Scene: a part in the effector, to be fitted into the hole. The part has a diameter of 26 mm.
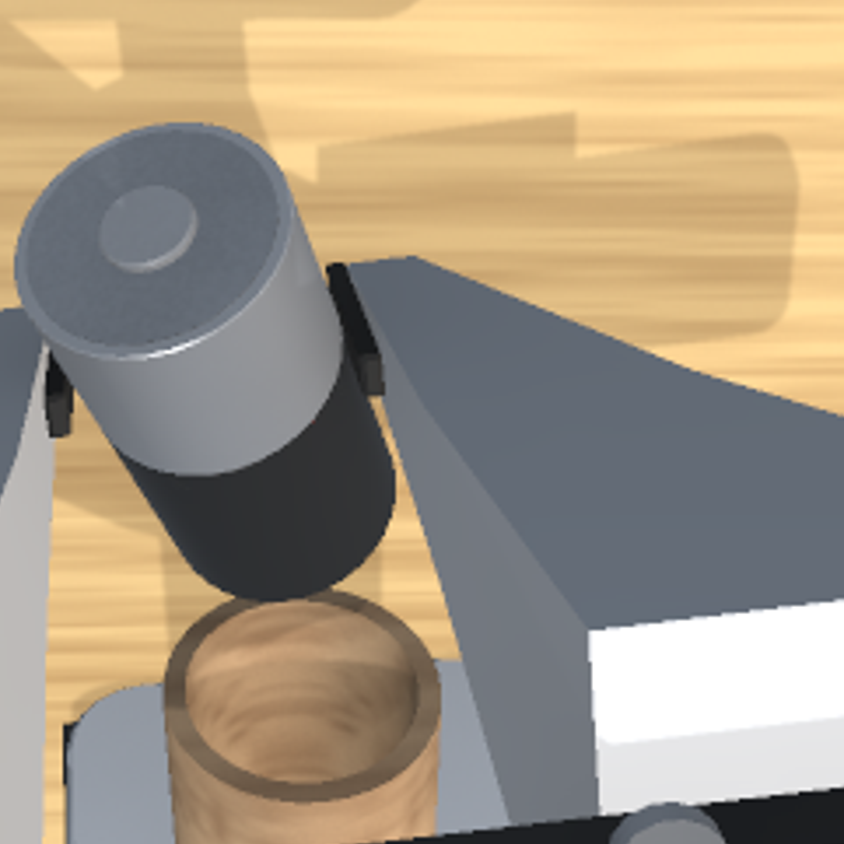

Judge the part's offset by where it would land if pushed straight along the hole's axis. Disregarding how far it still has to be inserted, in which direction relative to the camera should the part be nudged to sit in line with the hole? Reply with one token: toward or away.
toward
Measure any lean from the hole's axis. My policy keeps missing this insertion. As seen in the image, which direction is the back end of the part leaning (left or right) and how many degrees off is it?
Left, 13 degrees
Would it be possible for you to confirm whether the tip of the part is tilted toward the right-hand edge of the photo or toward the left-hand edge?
It is tilted toward the right-hand edge.
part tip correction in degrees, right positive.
-13
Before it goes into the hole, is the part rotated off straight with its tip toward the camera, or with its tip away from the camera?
It's rotated with its tip away from the camera.
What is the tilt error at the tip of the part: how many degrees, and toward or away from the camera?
20° away from the camera
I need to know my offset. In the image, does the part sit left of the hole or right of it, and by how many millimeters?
Left of it, 1.7 mm
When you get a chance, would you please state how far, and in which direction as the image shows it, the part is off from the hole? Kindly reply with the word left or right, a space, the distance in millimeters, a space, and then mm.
left 1.7 mm
